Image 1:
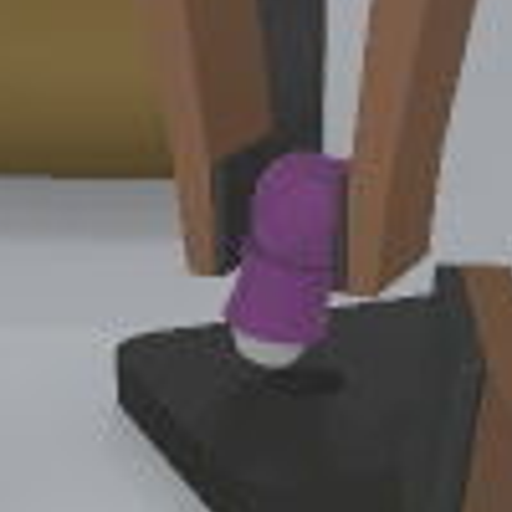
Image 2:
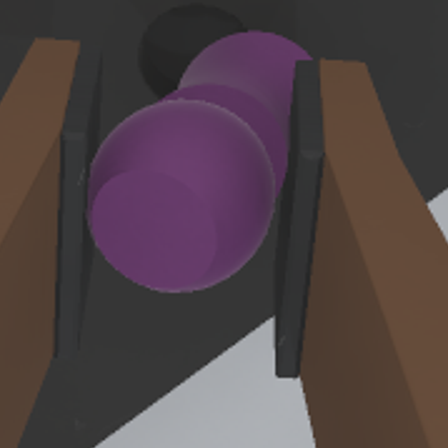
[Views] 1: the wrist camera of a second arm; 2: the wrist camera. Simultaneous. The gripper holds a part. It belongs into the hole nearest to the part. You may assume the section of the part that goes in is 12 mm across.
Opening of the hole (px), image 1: [306, 380]
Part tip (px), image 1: [264, 350]
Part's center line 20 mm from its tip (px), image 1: [297, 244]
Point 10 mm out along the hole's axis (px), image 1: [307, 323]
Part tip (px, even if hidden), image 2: [266, 83]
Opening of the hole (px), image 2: [197, 59]
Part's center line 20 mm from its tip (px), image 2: [203, 164]
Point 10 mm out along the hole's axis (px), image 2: [192, 101]
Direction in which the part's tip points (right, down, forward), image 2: [0.38, -0.38, 0.84]
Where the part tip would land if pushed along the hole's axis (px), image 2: [267, 67]
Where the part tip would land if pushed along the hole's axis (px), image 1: [264, 372]
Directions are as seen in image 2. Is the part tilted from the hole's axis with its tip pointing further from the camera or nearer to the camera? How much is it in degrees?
1° further
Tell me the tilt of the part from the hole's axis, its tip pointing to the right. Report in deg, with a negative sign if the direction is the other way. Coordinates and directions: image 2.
16
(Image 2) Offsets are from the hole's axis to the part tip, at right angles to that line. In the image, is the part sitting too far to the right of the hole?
Yes
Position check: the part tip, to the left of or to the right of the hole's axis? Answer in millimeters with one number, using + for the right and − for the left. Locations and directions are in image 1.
-6.8
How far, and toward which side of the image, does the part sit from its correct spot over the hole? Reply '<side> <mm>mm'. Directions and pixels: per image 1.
left 6.8mm
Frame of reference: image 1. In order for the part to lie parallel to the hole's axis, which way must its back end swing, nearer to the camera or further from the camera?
Further
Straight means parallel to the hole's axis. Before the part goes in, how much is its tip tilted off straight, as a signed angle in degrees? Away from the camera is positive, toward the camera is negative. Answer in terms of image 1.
+8°
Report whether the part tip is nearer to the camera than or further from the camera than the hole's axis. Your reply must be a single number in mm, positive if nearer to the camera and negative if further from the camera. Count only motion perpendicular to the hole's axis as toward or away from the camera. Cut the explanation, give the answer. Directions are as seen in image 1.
-3.2
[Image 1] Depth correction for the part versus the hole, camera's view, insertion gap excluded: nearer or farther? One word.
nearer
